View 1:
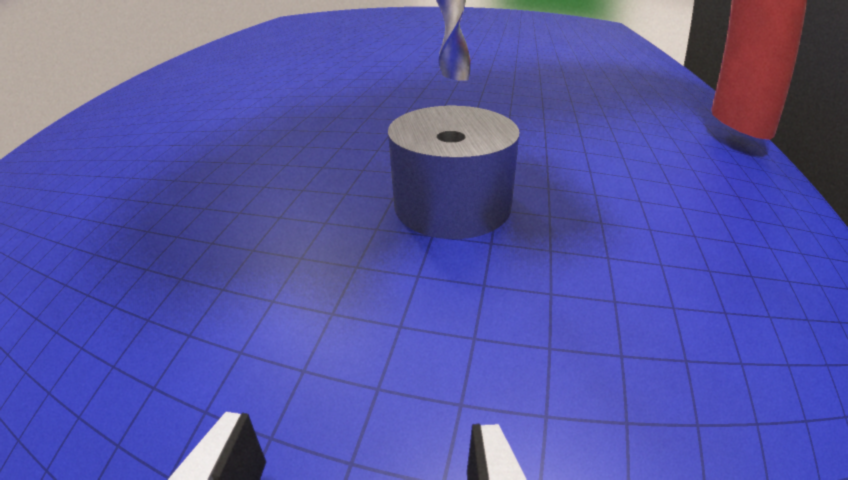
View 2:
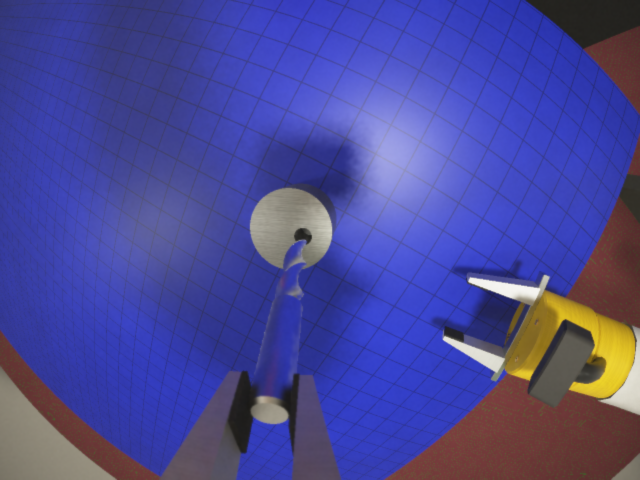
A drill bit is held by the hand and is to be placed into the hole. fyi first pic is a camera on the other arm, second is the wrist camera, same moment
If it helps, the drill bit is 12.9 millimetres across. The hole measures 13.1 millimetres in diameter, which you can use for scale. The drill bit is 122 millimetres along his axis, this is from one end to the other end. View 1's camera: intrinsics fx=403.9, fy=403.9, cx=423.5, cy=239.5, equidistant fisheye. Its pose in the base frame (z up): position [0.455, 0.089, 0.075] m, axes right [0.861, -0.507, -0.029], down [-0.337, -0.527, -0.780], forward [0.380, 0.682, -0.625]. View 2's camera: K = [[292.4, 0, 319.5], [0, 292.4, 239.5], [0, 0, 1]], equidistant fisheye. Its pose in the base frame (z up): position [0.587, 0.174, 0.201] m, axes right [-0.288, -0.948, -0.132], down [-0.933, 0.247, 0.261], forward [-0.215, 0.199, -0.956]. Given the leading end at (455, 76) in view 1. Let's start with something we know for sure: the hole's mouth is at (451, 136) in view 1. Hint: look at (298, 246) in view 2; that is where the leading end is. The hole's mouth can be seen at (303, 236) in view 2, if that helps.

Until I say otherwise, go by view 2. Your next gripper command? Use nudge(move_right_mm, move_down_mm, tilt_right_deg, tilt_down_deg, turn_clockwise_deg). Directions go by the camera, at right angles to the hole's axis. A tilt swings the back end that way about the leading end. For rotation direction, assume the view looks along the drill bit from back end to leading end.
nudge(-2.3, 1.2, -8, -5, 0)
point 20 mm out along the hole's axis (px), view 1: (451, 94)
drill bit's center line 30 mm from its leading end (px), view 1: (451, 7)
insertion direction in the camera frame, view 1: [0.03, 0.78, 0.63]
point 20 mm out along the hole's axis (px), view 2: (297, 244)
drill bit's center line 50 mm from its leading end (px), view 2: (290, 286)
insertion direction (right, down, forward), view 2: [0.13, -0.26, 0.96]
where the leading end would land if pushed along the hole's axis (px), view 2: (306, 235)
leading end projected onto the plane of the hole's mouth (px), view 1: (455, 138)
